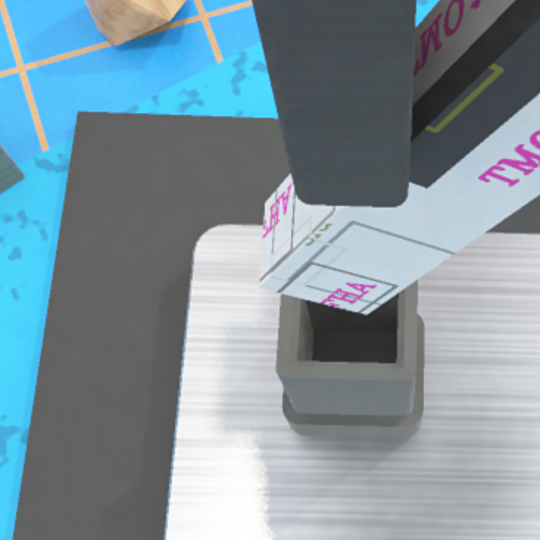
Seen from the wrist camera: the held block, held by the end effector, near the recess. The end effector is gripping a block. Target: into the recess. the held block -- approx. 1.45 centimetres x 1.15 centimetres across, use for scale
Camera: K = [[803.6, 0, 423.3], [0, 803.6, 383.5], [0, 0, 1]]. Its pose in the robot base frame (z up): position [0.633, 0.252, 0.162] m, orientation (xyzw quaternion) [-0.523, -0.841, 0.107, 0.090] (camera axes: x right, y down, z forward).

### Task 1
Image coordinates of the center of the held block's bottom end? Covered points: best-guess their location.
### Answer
(314, 262)
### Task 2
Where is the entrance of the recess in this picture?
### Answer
(348, 322)
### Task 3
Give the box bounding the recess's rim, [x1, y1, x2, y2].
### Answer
[296, 284, 398, 361]
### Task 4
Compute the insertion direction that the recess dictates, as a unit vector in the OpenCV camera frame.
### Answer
[-0.04, 0.27, 0.96]
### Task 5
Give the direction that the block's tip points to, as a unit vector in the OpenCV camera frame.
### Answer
[-0.54, 0.27, 0.80]
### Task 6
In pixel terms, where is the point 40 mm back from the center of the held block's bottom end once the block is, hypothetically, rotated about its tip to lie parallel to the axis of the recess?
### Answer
(267, 48)
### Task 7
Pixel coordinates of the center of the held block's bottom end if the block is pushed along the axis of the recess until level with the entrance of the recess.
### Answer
(328, 326)
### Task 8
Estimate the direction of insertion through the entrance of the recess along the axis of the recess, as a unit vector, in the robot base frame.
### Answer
[0.00, 0.00, -1.00]
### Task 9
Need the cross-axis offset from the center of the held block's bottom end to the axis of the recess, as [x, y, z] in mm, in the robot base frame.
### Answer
[-2.0, 2.5, 0.0]
